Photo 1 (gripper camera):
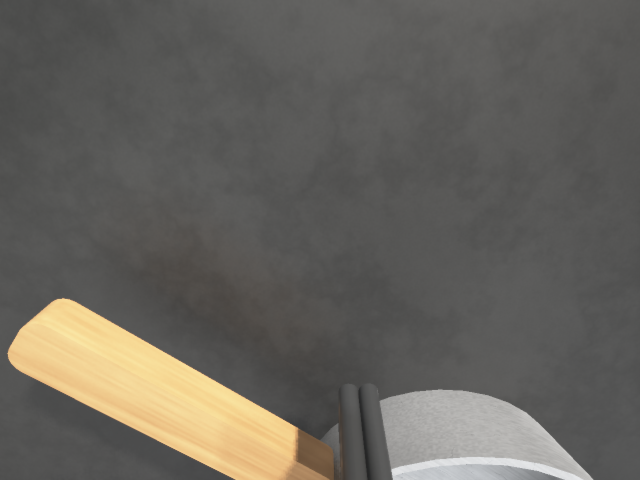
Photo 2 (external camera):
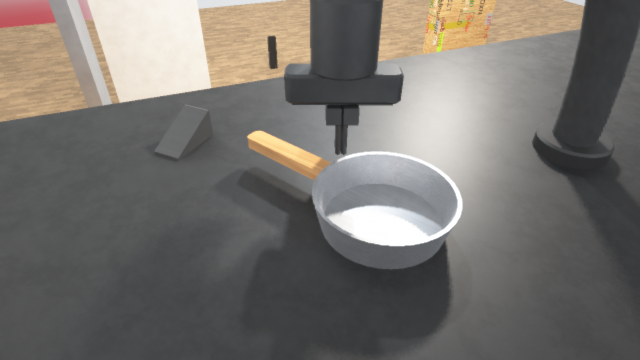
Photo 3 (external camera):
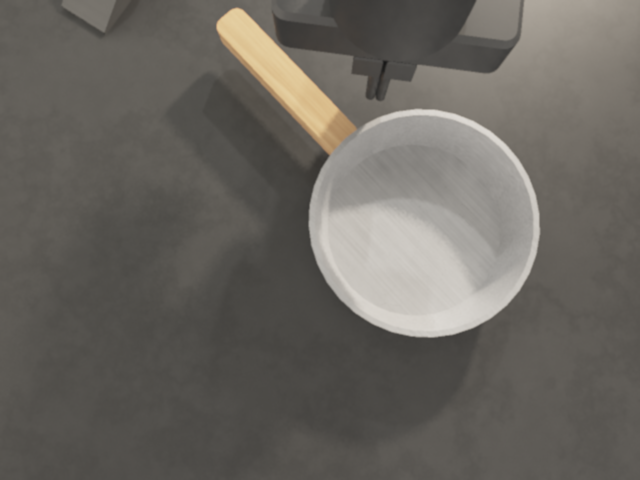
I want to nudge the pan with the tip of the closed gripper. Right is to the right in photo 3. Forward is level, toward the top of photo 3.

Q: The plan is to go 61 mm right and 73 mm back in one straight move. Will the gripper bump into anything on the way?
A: Yes.
